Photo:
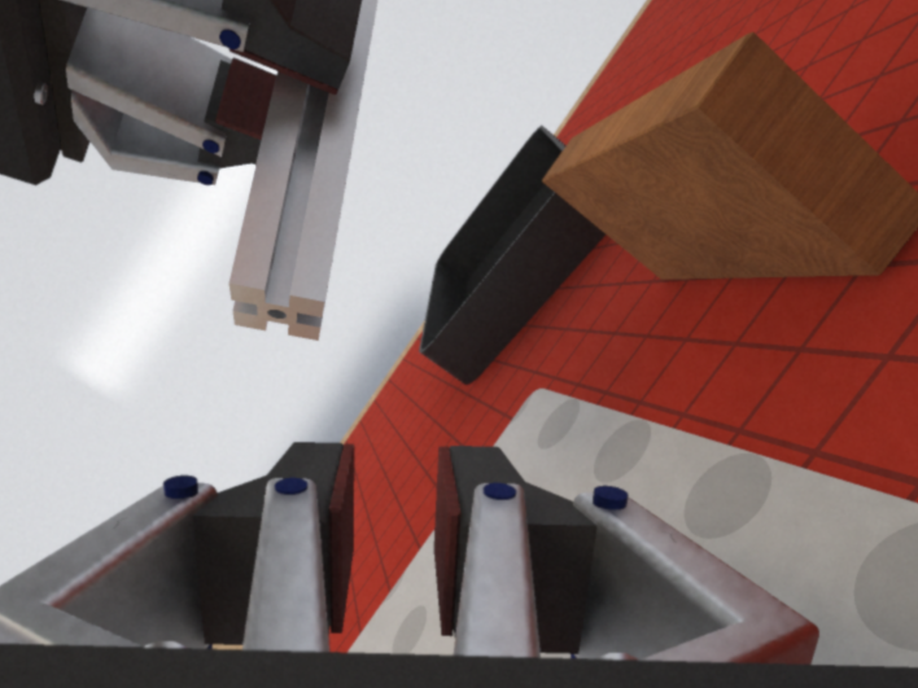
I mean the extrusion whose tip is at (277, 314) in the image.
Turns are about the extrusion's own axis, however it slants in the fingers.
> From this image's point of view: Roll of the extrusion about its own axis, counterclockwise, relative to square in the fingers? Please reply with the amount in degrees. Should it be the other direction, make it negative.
11.7
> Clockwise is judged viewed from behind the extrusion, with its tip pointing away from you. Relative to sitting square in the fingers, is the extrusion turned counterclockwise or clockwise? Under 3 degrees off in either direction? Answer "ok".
Clockwise
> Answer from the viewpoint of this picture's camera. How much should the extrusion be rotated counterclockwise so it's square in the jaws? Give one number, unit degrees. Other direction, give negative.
-11.7
